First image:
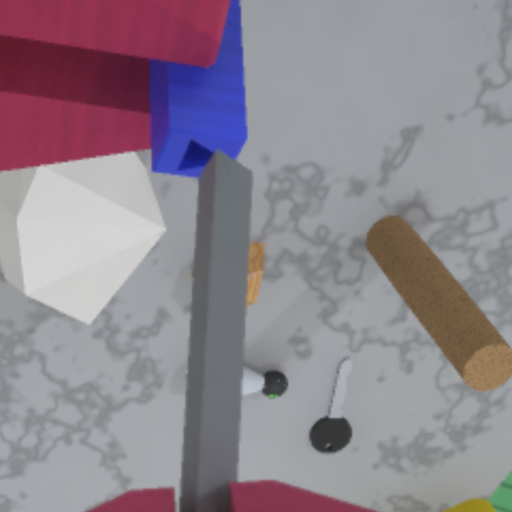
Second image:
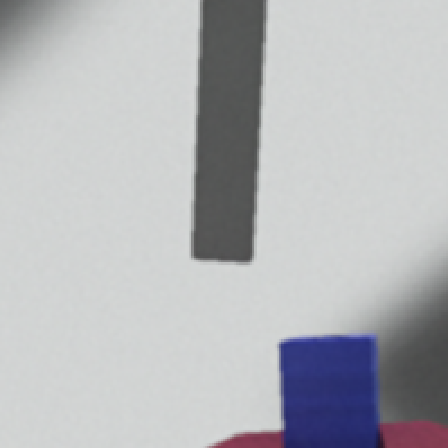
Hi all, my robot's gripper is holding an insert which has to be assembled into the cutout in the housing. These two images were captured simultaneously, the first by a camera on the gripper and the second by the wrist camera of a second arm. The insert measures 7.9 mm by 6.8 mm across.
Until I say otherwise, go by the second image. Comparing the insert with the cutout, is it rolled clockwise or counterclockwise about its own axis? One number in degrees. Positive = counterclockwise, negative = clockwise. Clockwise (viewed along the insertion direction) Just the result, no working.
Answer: -1
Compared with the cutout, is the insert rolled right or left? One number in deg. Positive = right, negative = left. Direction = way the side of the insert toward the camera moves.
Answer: -1
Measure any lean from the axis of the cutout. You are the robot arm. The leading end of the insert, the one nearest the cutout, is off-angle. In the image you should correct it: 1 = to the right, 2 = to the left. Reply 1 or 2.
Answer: 1
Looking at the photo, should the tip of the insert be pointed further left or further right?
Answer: It should be pointed further right.
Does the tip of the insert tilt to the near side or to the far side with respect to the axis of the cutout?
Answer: far side
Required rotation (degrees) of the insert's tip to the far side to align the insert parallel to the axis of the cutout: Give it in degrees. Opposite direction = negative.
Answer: -4
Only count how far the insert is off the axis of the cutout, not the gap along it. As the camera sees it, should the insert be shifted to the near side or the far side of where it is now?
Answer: the near side
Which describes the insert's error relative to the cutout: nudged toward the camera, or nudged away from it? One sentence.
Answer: It's nudged away from the camera.
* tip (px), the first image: (223, 163)
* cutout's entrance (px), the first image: (198, 157)
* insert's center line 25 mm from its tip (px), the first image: (213, 332)
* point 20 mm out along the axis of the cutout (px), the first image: (202, 272)
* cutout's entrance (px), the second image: (329, 336)
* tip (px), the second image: (226, 261)
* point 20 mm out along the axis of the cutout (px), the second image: (323, 170)
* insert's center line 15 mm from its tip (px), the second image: (231, 135)
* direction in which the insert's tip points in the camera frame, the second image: [-0.05, 0.98, 0.21]
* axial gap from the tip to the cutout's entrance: 9.8 mm
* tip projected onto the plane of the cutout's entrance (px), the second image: (230, 341)
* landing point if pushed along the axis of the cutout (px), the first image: (220, 104)
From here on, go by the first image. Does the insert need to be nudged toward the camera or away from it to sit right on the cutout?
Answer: Away from it
